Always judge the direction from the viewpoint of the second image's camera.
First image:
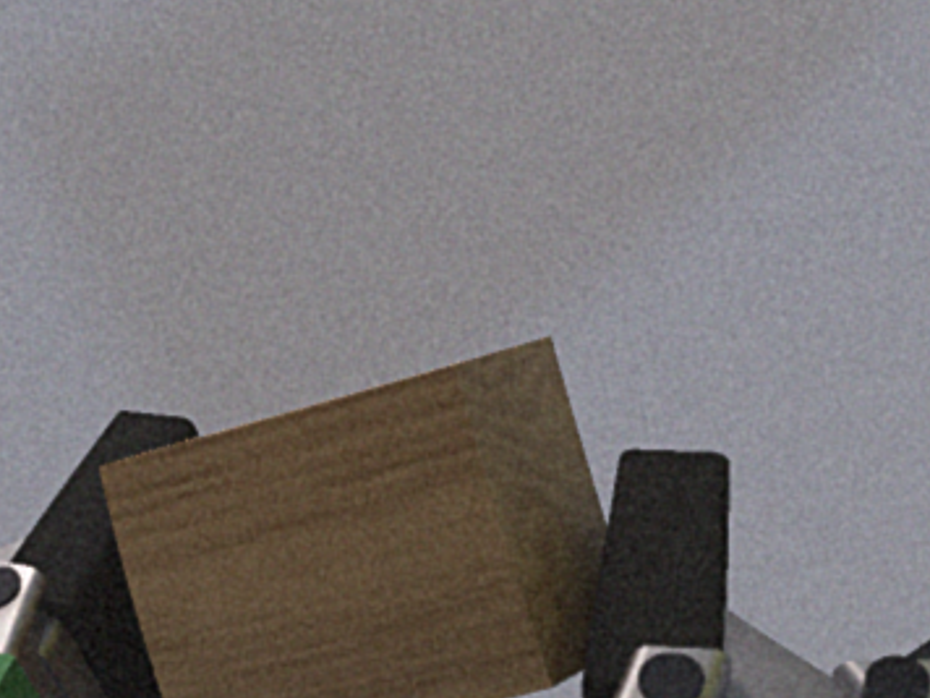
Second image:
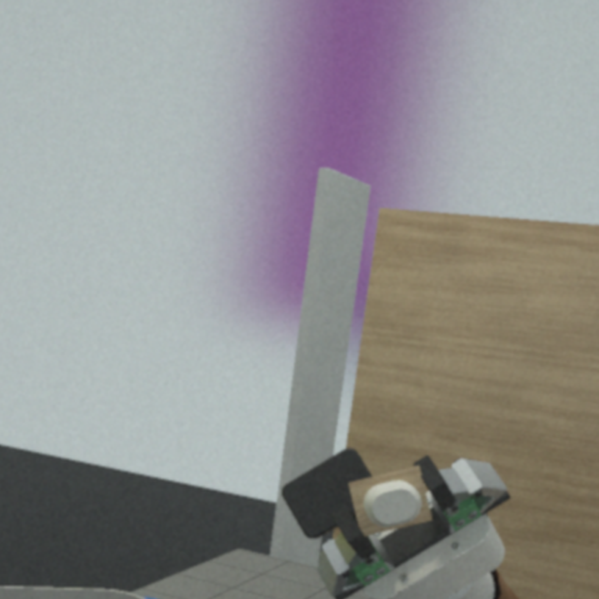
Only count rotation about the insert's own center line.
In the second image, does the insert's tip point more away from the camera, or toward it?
toward
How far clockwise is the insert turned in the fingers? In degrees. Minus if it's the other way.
18.6
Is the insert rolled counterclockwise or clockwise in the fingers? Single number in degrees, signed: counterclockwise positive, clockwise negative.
-18.6
